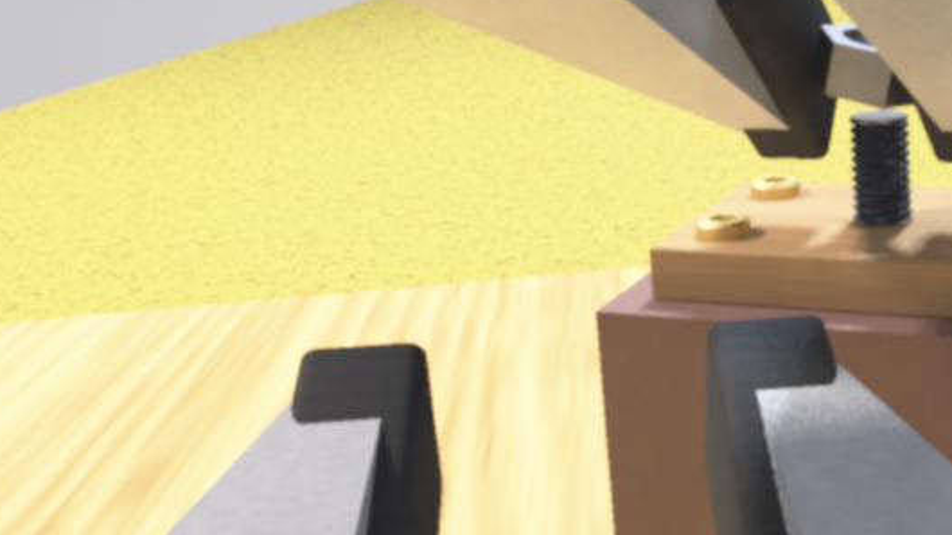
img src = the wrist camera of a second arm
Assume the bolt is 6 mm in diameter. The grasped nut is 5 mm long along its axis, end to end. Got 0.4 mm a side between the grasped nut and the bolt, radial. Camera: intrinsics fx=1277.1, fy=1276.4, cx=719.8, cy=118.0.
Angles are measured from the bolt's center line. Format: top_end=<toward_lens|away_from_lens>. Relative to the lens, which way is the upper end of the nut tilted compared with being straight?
top_end=toward_lens
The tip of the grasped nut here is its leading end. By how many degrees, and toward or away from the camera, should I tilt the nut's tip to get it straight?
7 degrees, toward the camera.
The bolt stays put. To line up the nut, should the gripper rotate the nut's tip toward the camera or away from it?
Rotate the tip 7° toward the camera.
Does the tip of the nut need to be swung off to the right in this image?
Yes.
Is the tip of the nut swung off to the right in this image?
No.
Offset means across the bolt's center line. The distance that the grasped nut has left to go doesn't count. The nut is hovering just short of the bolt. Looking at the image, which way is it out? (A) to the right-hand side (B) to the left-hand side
B
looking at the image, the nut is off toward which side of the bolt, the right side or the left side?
the left side
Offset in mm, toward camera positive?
3.3 mm
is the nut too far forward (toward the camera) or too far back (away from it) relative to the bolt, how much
too far forward, 3.3 mm
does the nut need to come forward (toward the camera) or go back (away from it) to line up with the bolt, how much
back, 3.3 mm
